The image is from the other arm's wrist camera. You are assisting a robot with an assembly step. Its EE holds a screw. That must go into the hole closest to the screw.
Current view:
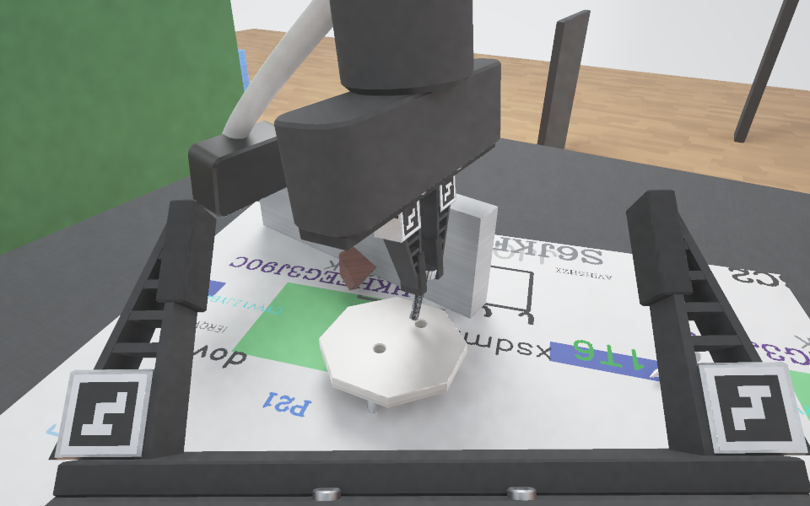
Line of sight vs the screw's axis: 65 degrees
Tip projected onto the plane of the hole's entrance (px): (413, 325)
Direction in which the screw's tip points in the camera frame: [-0.20, 0.93, 0.30]
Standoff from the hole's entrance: 4.5 mm
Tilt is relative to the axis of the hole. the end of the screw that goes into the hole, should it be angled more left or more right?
right
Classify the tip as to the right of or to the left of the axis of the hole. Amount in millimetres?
4.1 mm left
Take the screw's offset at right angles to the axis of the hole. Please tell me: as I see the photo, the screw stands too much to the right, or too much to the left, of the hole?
Too much to the left
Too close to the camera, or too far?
Too close.
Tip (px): (413, 318)
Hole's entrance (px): (420, 323)
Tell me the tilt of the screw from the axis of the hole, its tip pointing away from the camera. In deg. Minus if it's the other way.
-14
